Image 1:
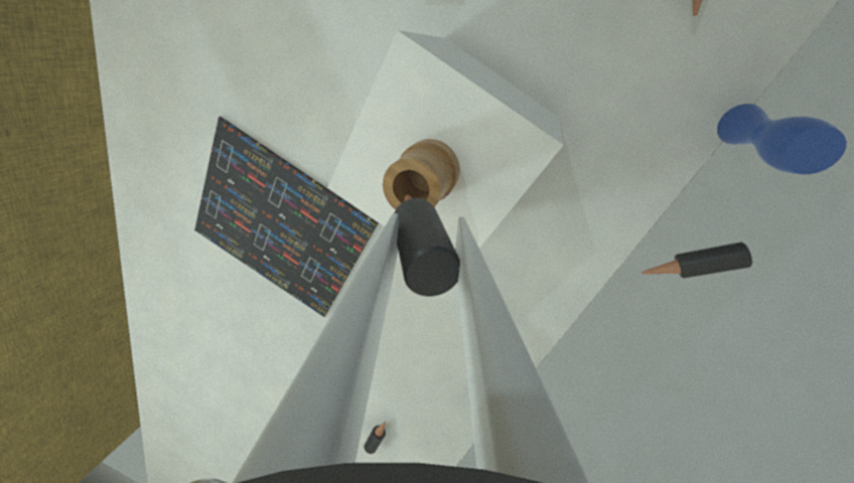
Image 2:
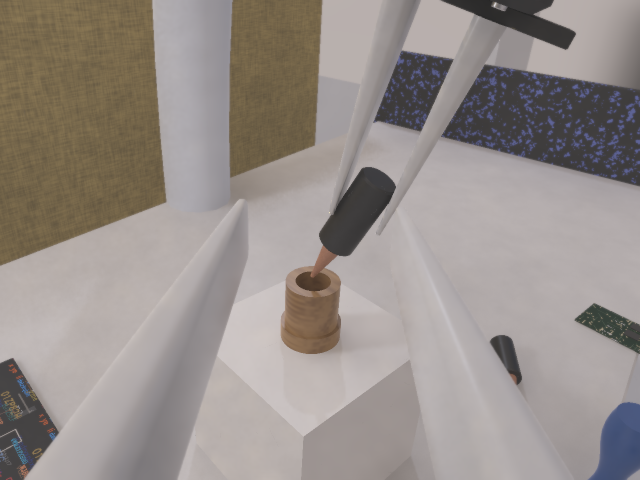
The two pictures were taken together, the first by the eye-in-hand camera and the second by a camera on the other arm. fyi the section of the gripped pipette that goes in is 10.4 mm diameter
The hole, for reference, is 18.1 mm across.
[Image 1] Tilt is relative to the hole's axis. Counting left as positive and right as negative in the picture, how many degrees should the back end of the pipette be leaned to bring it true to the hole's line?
26°
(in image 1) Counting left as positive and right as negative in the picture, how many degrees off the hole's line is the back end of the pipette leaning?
-26°
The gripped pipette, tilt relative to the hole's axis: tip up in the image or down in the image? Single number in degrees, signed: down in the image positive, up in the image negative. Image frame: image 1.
-1
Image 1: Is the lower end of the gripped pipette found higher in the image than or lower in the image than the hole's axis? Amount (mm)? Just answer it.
2 mm lower
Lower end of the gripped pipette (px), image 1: (407, 197)
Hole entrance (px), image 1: (410, 188)
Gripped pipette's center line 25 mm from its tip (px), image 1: (415, 220)
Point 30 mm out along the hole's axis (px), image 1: (386, 213)
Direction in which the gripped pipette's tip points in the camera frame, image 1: [-0.17, -0.47, 0.87]
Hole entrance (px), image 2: (313, 280)
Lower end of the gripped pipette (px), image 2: (312, 276)
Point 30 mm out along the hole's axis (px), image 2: (316, 229)
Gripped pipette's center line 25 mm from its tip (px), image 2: (336, 241)
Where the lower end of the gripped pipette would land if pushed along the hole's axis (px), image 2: (311, 283)
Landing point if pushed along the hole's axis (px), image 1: (410, 193)
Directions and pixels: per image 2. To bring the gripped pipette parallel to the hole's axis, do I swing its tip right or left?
Right
